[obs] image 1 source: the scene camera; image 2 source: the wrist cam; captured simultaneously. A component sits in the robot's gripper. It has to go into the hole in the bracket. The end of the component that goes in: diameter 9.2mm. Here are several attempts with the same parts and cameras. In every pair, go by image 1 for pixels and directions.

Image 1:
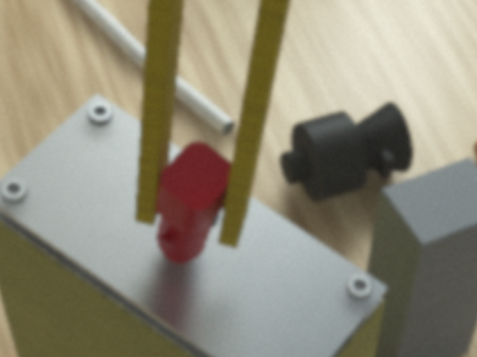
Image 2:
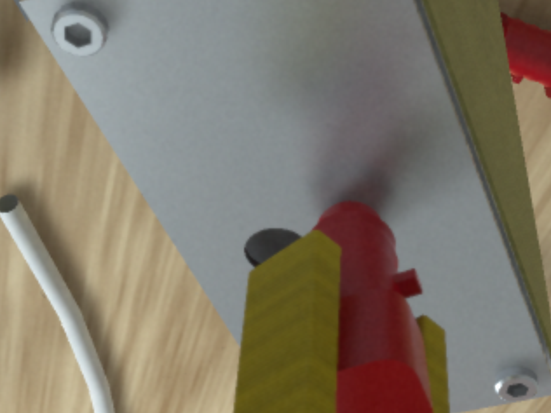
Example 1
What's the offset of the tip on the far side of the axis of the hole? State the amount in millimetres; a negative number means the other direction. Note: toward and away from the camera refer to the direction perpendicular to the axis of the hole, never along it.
-11.3
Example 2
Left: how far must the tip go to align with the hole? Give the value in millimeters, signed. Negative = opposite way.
-4.2
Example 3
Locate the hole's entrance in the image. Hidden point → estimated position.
(200, 215)
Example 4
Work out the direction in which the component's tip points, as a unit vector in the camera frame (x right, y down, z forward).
[-0.20, 0.29, 0.94]

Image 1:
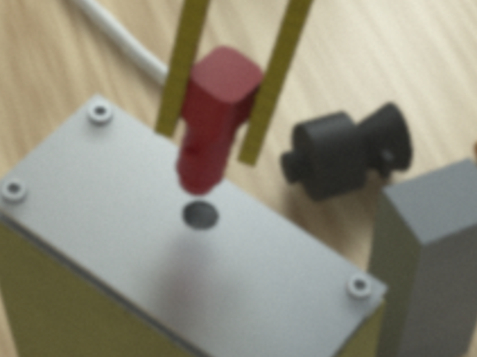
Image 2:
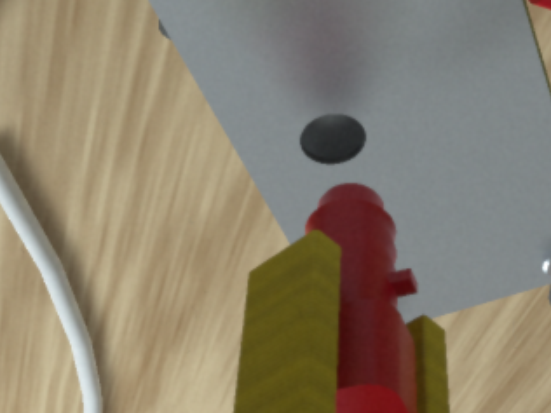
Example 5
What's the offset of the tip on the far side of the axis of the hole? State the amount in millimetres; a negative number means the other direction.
0.3
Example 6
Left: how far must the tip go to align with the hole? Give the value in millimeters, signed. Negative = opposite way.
-2.2
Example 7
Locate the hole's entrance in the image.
(200, 215)
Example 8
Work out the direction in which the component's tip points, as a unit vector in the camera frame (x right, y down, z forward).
[-0.25, 0.48, 0.84]

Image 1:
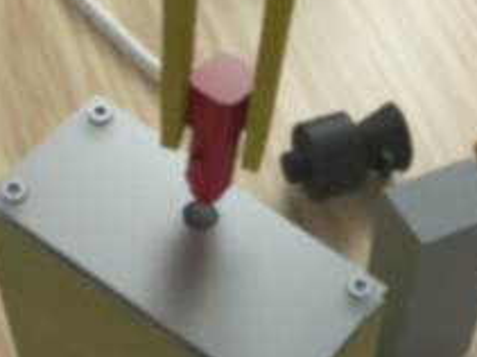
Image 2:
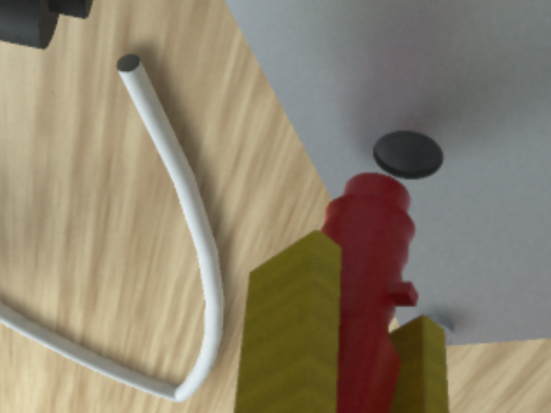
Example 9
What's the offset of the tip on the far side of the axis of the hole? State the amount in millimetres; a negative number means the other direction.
4.5
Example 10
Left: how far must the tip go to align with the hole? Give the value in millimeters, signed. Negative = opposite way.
0.7
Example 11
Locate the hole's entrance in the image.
(200, 215)
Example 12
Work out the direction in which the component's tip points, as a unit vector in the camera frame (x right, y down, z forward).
[-0.17, 0.54, 0.83]
